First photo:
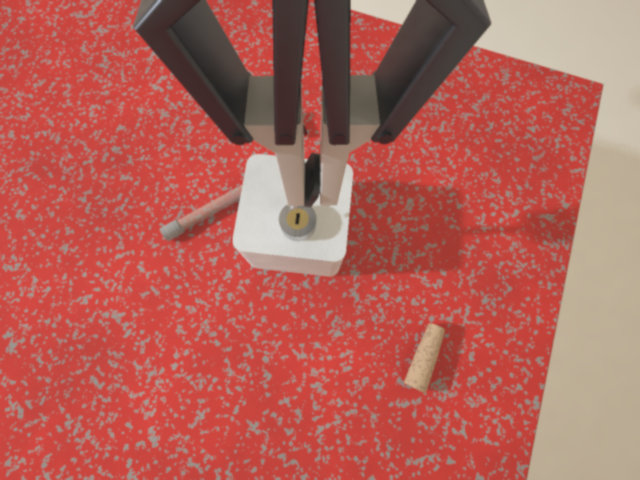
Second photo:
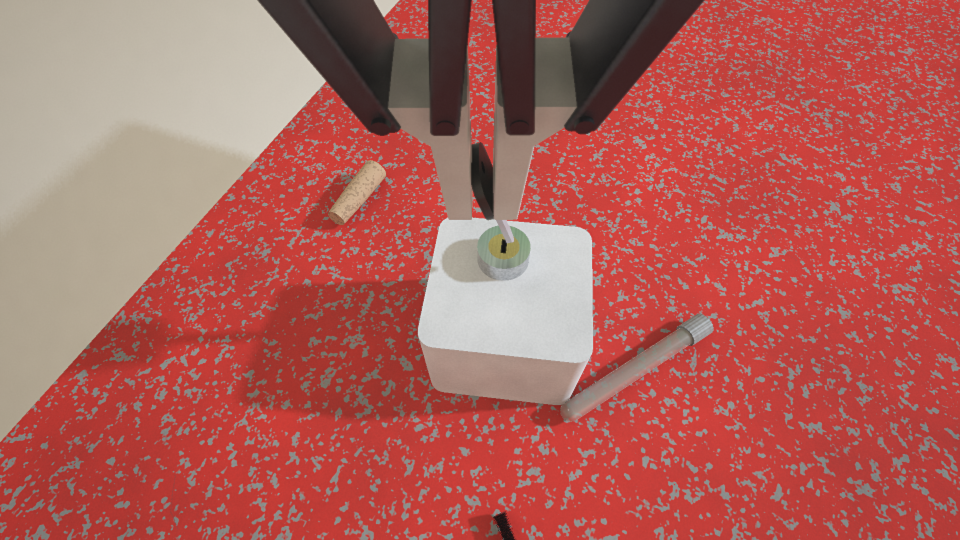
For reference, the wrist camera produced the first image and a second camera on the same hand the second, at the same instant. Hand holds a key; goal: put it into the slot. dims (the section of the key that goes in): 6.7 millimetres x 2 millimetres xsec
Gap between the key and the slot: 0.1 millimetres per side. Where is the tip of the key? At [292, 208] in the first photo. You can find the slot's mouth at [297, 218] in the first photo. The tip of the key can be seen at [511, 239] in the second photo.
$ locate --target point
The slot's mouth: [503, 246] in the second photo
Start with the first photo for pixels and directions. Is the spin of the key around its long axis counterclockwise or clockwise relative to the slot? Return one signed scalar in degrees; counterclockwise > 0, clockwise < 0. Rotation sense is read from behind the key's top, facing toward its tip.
+7
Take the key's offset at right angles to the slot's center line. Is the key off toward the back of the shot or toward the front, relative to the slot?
Toward the back
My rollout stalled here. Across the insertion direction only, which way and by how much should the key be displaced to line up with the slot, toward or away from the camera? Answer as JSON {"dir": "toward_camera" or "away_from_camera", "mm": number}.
{"dir": "toward_camera", "mm": 3.5}
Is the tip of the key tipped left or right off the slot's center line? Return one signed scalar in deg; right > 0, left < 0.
-17
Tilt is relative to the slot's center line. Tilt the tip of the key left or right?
Right
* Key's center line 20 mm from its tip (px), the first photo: [302, 193]
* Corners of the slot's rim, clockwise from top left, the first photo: [296, 212], [300, 213], [298, 224], [294, 224]
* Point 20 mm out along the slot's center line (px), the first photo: [295, 206]
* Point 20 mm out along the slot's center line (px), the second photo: [505, 214]
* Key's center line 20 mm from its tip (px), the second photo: [496, 208]
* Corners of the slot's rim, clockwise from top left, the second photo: [501, 239], [507, 239], [505, 253], [500, 253]
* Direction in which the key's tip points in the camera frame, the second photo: [0.31, 0.50, 0.81]
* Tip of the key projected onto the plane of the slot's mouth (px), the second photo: [510, 252]
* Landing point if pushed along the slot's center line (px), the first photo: [293, 213]
